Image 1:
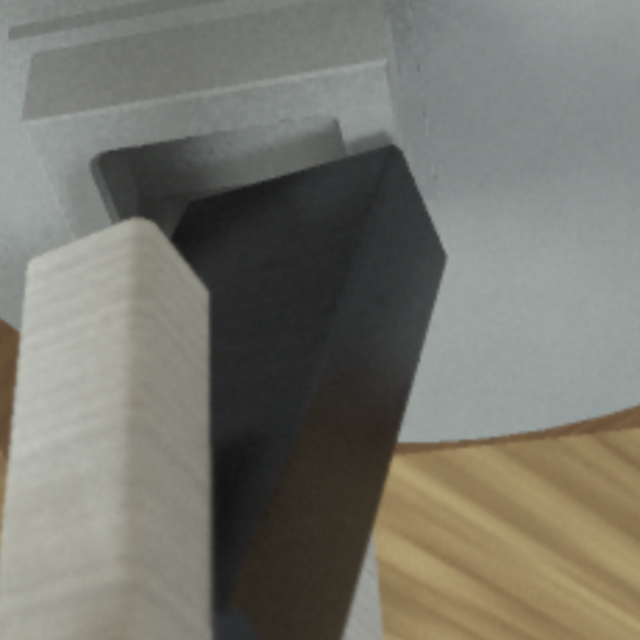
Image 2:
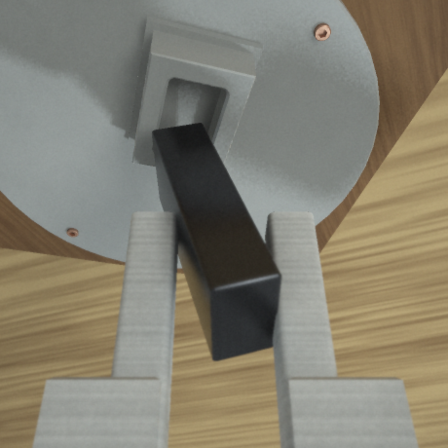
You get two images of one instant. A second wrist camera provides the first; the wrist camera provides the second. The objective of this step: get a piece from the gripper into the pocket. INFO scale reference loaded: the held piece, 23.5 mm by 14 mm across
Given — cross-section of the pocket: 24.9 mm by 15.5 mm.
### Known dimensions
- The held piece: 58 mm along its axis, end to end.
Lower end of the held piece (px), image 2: (180, 162)
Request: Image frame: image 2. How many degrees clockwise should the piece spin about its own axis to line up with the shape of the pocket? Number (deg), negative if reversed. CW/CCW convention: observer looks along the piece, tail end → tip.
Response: 15
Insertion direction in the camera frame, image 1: [0.04, -0.82, 0.58]
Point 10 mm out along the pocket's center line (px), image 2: (188, 147)
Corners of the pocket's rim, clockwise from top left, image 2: (169, 78), (228, 91), (205, 162), (153, 152)
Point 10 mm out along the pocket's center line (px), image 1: (227, 266)
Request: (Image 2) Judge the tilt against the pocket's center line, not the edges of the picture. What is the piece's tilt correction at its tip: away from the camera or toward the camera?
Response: The tip needs 9° toward the camera.
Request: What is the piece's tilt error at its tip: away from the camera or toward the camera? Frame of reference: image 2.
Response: The tip is off by 9° away from the camera.
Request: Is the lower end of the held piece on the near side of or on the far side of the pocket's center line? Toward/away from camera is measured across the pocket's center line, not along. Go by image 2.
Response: Far side
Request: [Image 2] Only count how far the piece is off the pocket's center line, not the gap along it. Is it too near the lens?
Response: No
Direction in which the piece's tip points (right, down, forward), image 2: [-0.27, -0.67, 0.69]
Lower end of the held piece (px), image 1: (315, 231)
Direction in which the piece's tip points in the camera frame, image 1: [0.28, -0.68, 0.68]
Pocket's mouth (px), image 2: (188, 123)
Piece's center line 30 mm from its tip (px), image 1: (237, 429)
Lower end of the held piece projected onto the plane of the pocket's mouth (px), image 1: (315, 185)
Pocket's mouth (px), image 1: (230, 195)
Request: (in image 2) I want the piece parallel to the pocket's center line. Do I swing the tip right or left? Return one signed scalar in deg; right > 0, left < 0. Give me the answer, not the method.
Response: 14
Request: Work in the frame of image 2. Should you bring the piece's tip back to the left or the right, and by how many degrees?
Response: The right, 14°
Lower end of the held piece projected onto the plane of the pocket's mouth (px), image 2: (180, 147)
